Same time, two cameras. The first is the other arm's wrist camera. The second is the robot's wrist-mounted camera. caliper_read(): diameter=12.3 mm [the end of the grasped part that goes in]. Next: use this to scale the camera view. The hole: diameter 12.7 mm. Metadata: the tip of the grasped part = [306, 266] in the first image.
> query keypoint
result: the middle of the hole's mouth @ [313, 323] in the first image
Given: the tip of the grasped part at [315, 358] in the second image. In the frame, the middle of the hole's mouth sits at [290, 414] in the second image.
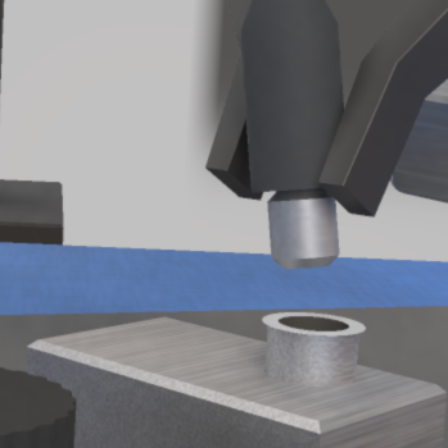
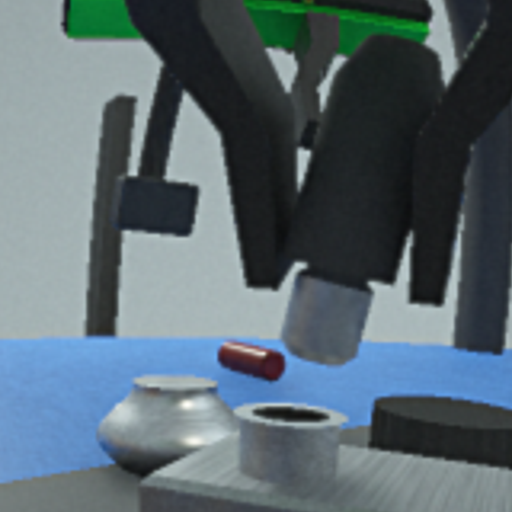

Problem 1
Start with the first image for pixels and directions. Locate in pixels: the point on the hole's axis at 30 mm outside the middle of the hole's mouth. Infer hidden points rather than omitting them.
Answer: [325, 156]
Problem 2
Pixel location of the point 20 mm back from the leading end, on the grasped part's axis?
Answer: [298, 156]
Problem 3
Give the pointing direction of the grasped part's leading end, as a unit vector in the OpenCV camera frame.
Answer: [0.07, 1.00, -0.01]
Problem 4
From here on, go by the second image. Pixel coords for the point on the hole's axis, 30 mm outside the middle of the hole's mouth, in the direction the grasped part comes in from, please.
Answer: [307, 226]
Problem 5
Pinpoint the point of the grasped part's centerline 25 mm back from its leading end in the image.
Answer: [357, 201]
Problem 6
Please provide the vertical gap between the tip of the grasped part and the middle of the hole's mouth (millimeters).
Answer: 10
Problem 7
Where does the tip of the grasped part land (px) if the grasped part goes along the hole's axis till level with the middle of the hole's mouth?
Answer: [309, 419]
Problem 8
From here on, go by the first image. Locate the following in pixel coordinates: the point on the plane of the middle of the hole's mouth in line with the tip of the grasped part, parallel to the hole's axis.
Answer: [302, 318]
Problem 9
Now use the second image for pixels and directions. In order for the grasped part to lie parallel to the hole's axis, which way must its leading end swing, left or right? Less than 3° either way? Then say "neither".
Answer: Right
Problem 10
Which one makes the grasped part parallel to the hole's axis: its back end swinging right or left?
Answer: Left
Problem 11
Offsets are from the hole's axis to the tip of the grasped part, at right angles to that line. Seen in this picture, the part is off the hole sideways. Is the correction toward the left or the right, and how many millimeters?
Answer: Toward the left, 3 mm
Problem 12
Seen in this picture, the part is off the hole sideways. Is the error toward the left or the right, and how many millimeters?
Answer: Toward the right, 3 mm
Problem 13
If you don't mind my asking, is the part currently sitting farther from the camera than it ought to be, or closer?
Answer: closer
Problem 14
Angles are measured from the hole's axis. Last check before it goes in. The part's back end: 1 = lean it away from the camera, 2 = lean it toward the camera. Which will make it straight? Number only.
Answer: 1
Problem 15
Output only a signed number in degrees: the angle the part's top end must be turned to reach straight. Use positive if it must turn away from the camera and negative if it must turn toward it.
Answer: 3
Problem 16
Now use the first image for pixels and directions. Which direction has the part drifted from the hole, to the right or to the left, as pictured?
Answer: It has drifted to the left.
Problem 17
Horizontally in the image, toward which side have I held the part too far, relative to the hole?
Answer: The left.
